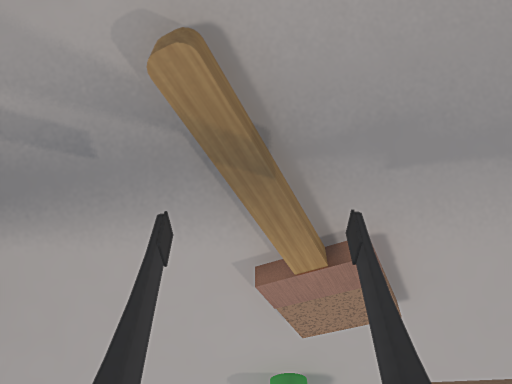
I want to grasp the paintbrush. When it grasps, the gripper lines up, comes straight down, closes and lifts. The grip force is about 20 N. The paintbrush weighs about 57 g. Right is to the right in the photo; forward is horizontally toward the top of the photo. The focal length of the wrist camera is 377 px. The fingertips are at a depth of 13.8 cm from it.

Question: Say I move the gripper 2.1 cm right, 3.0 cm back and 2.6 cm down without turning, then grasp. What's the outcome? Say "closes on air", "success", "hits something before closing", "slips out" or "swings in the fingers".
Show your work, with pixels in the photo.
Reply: Open fingertips: [234, 223] and [372, 222]
Their height above the table: 0.5 cm
Way in: clear.
The fingers overlap it by 0.7 cm from their tips.
Width at the pads: 2.3 cm
Once gripped, the pads press on it head-on.
Weight: about 57 g
Center of mass: [309, 260], 3.1 cm horizontally from the middle of where it's gripped
The pads can hold that.
Answer: success

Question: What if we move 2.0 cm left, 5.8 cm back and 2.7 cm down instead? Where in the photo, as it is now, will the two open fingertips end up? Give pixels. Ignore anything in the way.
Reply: [158, 256] and [282, 255]

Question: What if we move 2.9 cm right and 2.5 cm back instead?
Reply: [249, 263] and [407, 261]
